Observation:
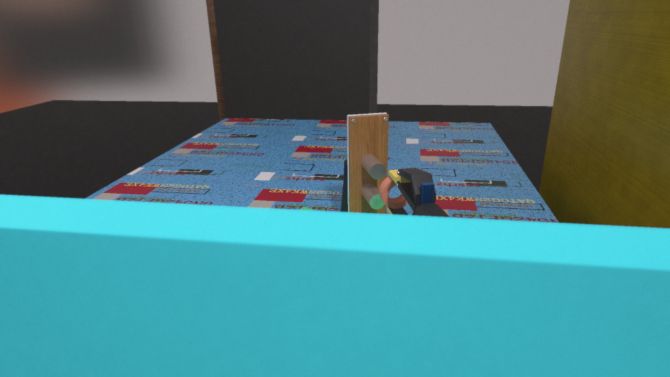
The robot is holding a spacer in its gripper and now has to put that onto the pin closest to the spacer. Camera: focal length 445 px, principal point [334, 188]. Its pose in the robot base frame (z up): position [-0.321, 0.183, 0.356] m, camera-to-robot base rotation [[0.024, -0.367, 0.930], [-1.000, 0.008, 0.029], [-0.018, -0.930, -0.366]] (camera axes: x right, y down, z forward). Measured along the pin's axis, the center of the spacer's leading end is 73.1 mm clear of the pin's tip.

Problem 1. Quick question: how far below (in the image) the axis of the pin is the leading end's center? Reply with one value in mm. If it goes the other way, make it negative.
0.0
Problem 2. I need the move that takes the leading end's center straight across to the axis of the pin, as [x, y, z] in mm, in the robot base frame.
[0.0, 0.0, 0.0]
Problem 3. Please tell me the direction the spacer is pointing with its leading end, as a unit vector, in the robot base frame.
[0.97, 0.23, 0.05]
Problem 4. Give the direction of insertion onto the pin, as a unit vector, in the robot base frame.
[0.97, 0.23, 0.00]
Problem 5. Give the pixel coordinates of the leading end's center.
[394, 189]
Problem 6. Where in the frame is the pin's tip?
[378, 171]
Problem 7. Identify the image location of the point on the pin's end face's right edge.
[386, 170]
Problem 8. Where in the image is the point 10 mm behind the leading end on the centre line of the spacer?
[397, 192]
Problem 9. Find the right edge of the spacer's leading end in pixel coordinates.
[409, 188]
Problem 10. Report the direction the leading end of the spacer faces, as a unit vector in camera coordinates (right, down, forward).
[-0.21, -0.40, 0.89]
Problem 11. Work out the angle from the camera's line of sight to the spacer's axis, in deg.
31
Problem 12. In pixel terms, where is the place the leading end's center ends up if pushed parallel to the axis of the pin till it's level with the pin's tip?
[378, 171]
